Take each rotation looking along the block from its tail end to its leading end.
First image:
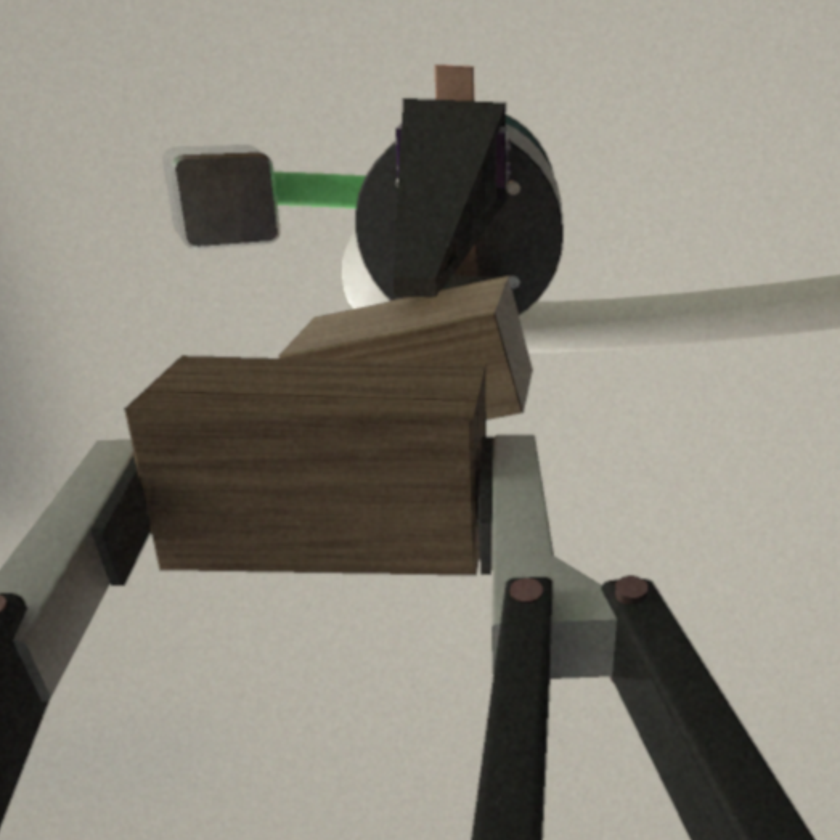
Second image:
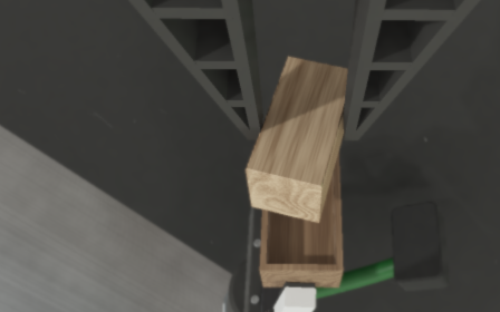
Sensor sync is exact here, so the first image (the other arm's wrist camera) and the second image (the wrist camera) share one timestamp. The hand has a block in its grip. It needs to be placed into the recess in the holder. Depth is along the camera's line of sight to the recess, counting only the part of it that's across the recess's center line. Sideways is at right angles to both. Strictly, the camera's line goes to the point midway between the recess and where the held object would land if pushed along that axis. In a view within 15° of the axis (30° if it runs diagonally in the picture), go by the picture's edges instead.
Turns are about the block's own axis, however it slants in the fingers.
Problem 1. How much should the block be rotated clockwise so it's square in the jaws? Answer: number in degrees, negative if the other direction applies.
-15
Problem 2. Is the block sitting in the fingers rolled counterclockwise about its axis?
no
